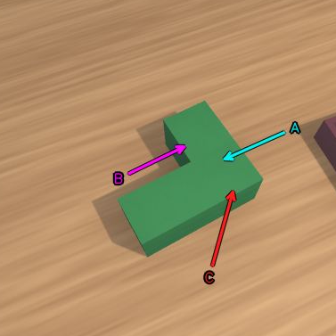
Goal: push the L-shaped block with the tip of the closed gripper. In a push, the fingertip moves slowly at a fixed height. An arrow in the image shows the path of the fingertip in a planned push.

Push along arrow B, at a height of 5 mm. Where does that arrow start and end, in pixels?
From (129, 173) to (184, 146)

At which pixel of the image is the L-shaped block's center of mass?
(193, 180)

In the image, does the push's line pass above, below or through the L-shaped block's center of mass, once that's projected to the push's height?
Above it

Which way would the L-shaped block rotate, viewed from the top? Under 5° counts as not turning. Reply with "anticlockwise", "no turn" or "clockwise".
clockwise
